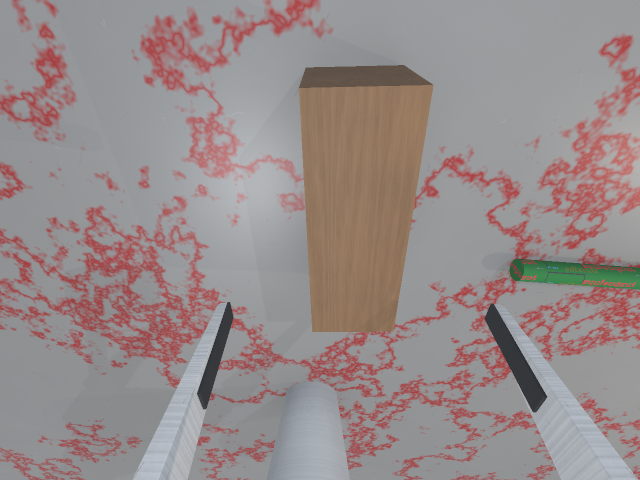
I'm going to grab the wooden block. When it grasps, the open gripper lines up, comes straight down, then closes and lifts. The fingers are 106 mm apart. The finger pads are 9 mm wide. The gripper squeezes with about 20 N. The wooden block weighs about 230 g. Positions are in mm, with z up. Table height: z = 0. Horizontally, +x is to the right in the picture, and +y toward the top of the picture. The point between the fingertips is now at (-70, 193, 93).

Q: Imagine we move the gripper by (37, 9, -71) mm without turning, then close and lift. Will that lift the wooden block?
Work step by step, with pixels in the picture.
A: Open fingertips: (321, 207) and (506, 207)
Their height above the table: 23 mm
Way in: a finger hits the wooden block at (319, 246).
Answer: No
